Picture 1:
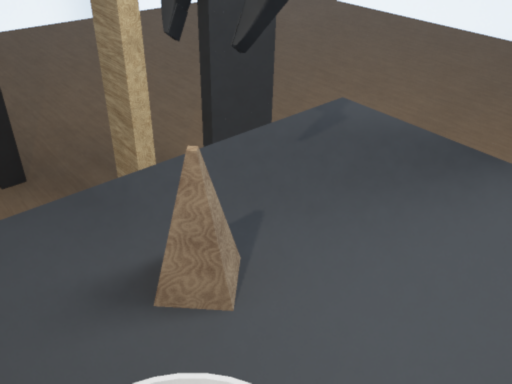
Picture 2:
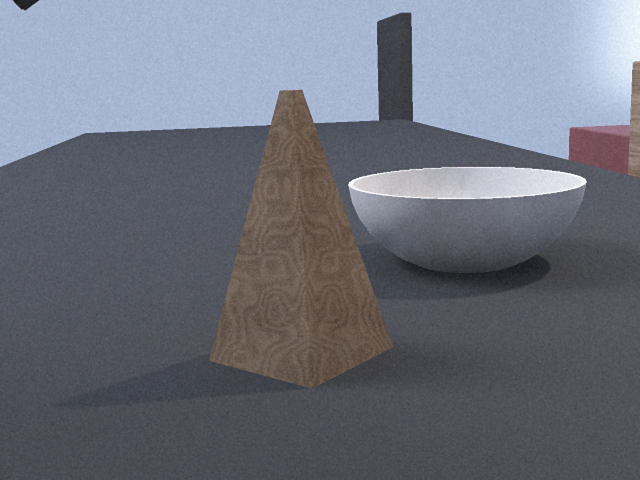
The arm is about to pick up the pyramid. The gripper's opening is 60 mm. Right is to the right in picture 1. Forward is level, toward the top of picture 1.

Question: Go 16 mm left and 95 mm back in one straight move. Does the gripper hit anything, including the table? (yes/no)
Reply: no
